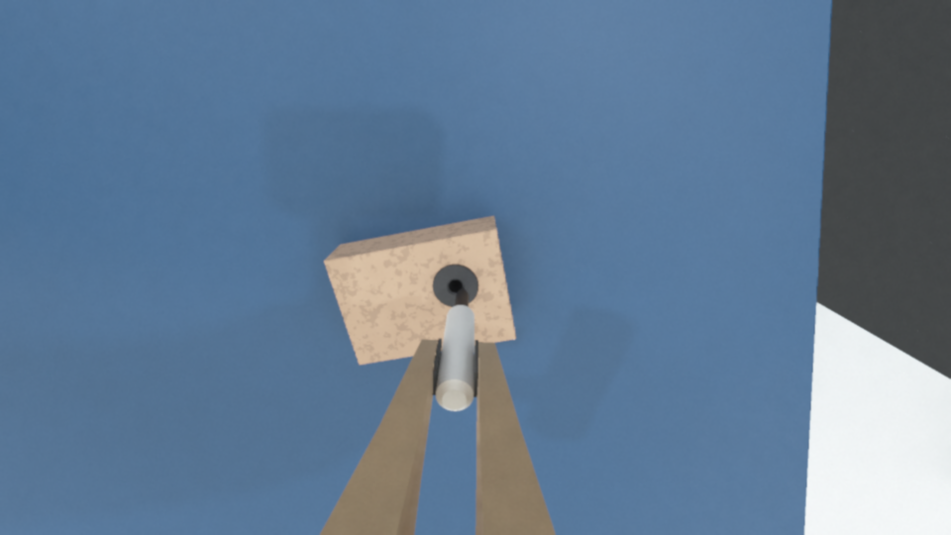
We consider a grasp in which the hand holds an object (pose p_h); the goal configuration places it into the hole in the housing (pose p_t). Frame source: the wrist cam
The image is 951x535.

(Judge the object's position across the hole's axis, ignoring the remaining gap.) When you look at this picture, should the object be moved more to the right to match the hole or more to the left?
left
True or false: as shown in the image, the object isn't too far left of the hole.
True
